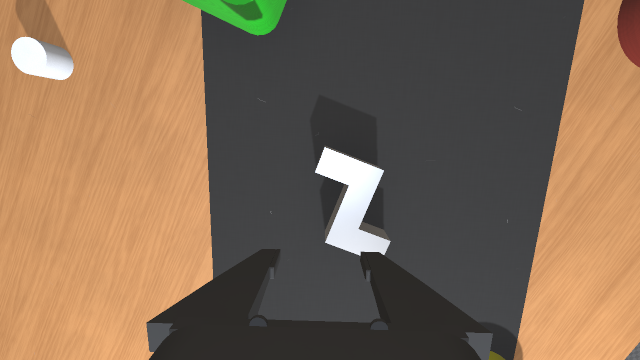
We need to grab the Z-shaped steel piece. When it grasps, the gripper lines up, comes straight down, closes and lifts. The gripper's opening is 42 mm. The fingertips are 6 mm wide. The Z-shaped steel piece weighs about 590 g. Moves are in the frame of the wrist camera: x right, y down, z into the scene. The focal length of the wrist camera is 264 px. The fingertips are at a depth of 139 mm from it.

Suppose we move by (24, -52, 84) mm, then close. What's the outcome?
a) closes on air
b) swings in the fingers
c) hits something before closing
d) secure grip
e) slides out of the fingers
c
